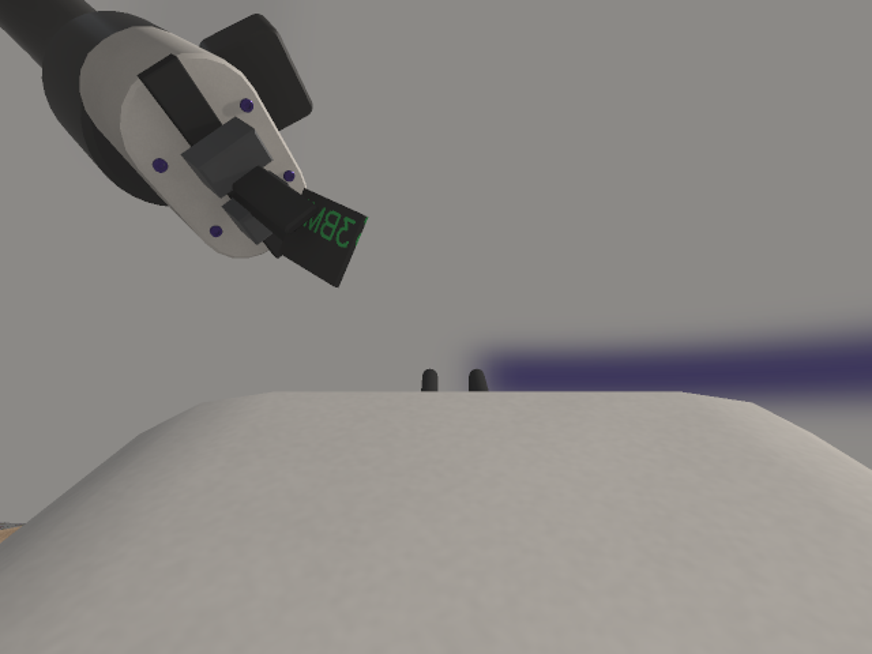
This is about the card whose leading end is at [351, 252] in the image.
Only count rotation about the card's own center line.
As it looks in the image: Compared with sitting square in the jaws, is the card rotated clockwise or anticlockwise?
anticlockwise

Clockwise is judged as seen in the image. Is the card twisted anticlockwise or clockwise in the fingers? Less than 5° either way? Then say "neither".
anticlockwise

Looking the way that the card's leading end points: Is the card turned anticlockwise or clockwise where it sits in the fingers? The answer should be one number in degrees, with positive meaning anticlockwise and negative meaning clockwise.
-30
